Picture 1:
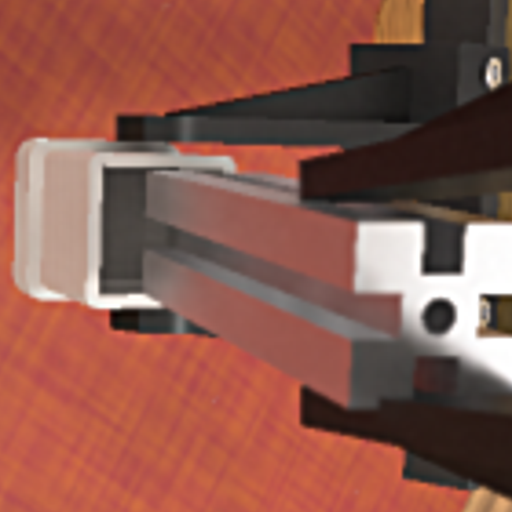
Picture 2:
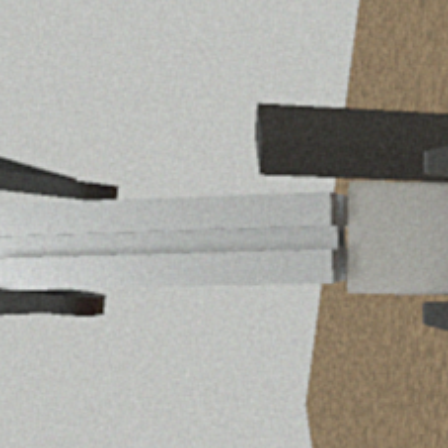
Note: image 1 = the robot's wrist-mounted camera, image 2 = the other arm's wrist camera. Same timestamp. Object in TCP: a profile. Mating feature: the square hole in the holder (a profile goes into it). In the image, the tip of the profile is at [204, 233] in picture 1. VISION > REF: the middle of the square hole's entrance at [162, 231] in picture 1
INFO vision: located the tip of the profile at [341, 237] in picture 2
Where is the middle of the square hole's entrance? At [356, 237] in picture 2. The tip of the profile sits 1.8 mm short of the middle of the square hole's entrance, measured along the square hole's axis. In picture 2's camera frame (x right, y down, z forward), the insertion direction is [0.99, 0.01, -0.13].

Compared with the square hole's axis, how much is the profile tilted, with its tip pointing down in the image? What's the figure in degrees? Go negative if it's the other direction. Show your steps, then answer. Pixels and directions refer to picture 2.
Tip at [341, 237]
50 mm back along its center line: [76, 245]
If it were straight, that would be at [66, 234]
The difference has a component of 10.9 px down in the image
At about 5.53 px/mm, that's 10.9 / 5.53 = 2.0 mm
Its back end leans asin(2.0 / 50) = 2° that way, so its tip points up in the image
=> -2
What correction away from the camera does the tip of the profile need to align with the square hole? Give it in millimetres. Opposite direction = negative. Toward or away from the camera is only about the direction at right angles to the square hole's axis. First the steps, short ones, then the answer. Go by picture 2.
Picture 2: tip at [341, 237], square hole at [356, 237]
Picture 1: tip at [204, 233], square hole at [162, 231]
Let g be the gap along the axis, d the offset away from picture 2's camera, and s the offset downward in picture 2
s ≈ 0.0 mm
In picture 2 it looks 2.5 mm out along the axis: 0.99 g - 0.14 d = 2.5
In picture 1 it looks 5.1 mm out along the axis: 0.34 g - 0.93 d + 0.16 s = 5.1
Solving: g = 1.8 mm, d = -4.8 mm
=> +4.8
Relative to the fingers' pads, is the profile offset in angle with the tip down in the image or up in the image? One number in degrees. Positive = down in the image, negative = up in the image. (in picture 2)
-8
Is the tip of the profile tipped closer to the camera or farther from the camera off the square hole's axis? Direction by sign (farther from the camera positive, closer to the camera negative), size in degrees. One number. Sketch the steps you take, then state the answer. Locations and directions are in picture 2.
Tip at [341, 237]
50 mm back along its center line: [76, 245]
If it were straight, that would be at [66, 234]
The difference has a component of 9.3 px farther from the camera
At about 2.63 px/mm, that's 9.3 / 2.63 = 3.5 mm
Its back end leans asin(3.5 / 50) = 4° that way, so its tip points closer to the camera
=> -4
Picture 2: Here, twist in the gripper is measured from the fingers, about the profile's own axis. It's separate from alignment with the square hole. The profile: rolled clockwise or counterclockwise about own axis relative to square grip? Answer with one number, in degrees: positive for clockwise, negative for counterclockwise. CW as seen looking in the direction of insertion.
+1
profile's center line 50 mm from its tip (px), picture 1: [366, 290]
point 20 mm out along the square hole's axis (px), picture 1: [223, 243]
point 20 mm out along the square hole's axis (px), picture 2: [246, 236]
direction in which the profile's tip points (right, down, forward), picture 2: [0.98, -0.03, -0.20]
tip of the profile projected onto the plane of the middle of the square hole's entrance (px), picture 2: [352, 237]
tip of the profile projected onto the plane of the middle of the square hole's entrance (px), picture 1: [199, 232]
